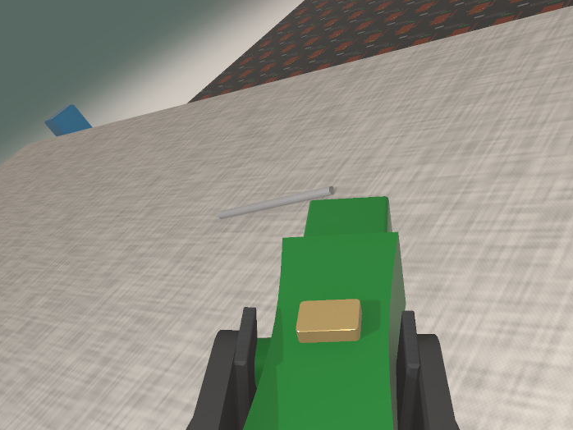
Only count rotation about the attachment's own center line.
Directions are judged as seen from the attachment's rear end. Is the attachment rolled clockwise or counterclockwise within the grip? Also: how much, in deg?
9.4° counterclockwise
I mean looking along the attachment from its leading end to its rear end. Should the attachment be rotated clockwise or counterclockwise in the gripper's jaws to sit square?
Counterclockwise
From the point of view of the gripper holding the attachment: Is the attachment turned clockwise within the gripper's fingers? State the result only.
No
